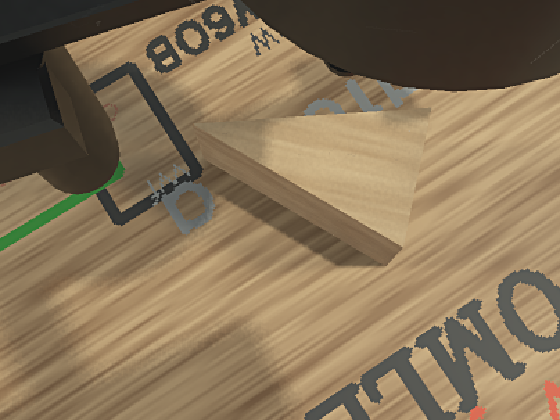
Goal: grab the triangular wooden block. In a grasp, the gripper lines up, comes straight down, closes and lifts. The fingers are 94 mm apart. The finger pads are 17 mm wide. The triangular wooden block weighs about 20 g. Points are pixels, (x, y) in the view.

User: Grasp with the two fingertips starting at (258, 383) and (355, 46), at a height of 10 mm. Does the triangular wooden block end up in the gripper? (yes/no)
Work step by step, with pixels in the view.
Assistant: Way in: clear.
The fingers overlap it by 24 mm from their tips.
Width at the pads: 20 mm
Once gripped, the pads press on it about 20° from head-on.
Weight: about 20 g
Center of mass: (337, 174), 5 mm horizontally from the middle of where it's gripped
The pads can hold that.
Answer: yes
